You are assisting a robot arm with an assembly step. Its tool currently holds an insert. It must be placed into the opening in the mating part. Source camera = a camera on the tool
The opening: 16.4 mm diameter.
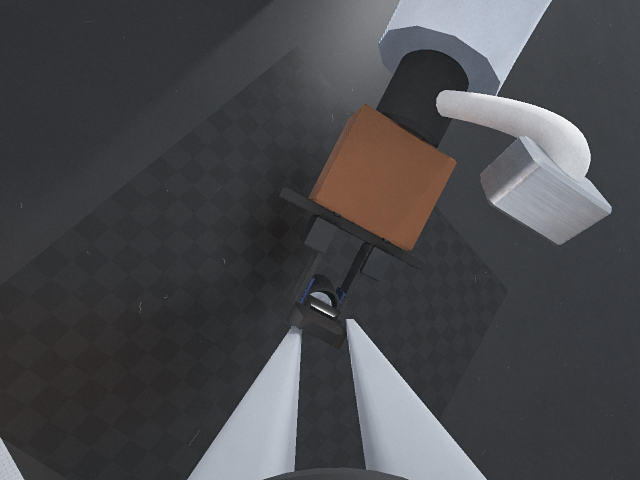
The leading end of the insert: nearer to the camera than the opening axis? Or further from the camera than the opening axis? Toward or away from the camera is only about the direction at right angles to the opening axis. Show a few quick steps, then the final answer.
Tip at (317,305), opening at (323,304)
Gap along the axis ≈ 2.5 mm
Pushed straight in, it lands at (317,303)
Its miss has a component of 2.8 px nearer to the camera
Scale that way ≈ 1.59 px/mm
Offset = 2.8 / 1.59 = 1.8 mm
=> nearer

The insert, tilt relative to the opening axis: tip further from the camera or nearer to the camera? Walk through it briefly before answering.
Tip at (317,305)
30 mm back along its center line: (317,321)
If it were straight, that would be at (325,328)
The difference has a component of 8.7 px nearer to the camera
At about 1.87 px/mm, that's 8.7 / 1.87 = 4.7 mm
Its back end leans asin(4.7 / 30) = 9° that way, so its tip points further from the camera
=> further

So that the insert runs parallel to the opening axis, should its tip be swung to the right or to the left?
left

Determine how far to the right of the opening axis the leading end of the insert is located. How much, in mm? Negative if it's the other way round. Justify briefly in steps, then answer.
Tip at (317,305), opening at (323,304)
Gap along the axis ≈ 2.5 mm
Pushed straight in, it lands at (317,303)
Its miss has a component of 5.3 px to the left
Scale that way ≈ 1.71 px/mm
Offset = 5.3 / 1.71 = 3.1 mm
=> -3.1
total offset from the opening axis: 3.6 mm
